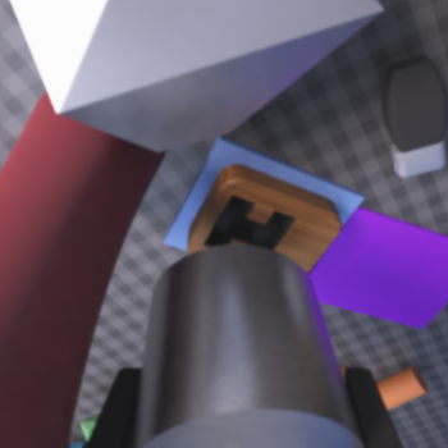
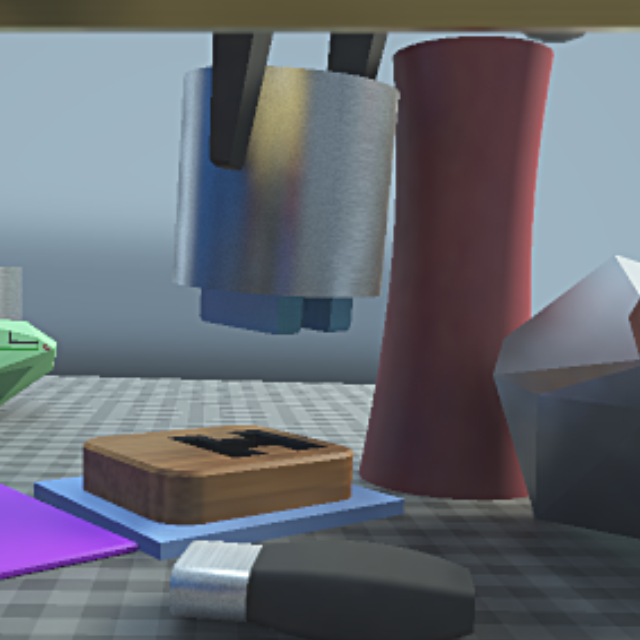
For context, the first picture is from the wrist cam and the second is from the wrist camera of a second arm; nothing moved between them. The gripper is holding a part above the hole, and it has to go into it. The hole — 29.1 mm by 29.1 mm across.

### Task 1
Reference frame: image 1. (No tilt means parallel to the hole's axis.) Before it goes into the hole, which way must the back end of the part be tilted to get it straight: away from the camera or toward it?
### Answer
The back end must be tilted 3.3° away from the camera.
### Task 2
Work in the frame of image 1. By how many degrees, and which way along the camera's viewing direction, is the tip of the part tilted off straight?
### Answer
3.3° away from the camera
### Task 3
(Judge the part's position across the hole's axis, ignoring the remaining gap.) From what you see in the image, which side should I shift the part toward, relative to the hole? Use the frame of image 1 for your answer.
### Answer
The right
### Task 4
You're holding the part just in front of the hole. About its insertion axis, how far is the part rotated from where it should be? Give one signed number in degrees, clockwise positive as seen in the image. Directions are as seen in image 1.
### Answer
-7.3°
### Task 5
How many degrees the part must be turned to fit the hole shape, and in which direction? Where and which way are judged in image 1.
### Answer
7.3° clockwise
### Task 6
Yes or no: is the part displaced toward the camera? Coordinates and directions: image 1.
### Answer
Yes
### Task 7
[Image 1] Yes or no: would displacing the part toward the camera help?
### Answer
No
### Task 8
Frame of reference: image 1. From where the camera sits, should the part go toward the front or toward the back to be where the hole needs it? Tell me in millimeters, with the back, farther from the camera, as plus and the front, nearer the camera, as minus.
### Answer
+3.9 mm
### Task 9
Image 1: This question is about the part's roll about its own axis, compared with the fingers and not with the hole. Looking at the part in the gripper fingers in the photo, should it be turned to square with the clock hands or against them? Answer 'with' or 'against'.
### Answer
against
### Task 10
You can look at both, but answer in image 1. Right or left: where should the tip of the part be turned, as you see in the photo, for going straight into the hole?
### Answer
right
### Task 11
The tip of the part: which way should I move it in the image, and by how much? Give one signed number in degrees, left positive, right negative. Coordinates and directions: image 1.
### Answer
-2.5°
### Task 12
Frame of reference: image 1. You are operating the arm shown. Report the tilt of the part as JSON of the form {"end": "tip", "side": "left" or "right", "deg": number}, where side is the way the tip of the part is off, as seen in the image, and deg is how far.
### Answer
{"end": "tip", "side": "left", "deg": 2.5}
